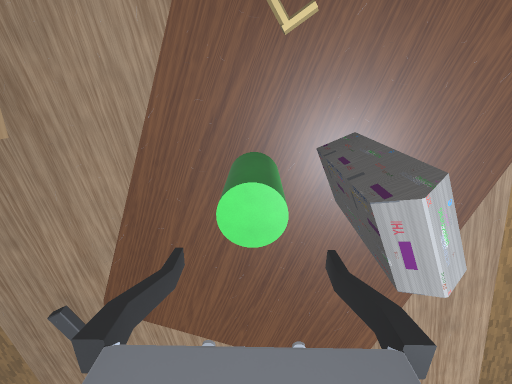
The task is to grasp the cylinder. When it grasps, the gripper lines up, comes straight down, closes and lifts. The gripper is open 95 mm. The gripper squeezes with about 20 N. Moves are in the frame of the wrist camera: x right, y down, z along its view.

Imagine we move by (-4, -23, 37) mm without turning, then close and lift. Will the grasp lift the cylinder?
Yes.

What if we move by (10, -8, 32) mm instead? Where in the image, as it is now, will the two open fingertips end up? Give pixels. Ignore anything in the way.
(207, 236) and (328, 238)

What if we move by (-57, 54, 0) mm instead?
(98, 336) and (240, 339)

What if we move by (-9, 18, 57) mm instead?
(191, 261) and (299, 263)

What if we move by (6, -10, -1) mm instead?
(193, 242) and (336, 244)

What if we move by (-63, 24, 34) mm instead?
(116, 276) and (235, 278)

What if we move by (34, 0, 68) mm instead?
(241, 238) and (343, 240)

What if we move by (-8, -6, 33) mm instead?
(185, 239) and (304, 241)

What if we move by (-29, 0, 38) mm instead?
(160, 245) and (278, 247)
